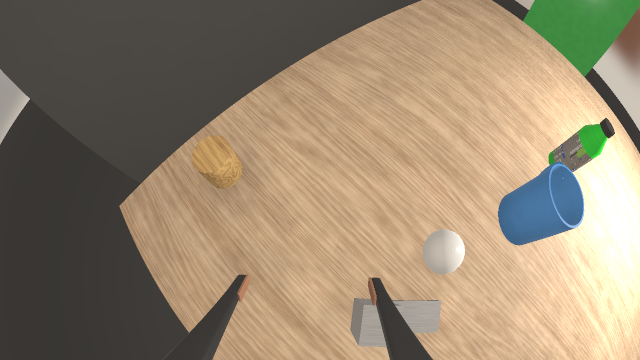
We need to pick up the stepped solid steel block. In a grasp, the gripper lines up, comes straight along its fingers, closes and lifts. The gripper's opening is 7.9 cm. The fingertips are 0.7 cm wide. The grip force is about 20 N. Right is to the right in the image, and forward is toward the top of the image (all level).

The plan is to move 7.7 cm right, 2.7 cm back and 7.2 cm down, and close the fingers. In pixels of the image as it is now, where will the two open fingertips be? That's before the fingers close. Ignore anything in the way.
(353, 306) and (431, 299)

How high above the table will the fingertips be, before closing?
4.5 cm

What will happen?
It's held firmly, and lifts cleanly.

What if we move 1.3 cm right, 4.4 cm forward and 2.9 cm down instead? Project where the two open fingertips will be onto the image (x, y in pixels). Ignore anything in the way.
(277, 225) and (375, 225)

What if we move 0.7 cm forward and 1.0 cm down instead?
(254, 269) and (365, 271)

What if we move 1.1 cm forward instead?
(250, 262) and (367, 264)

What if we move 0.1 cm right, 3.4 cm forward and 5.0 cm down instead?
(268, 240) and (357, 242)
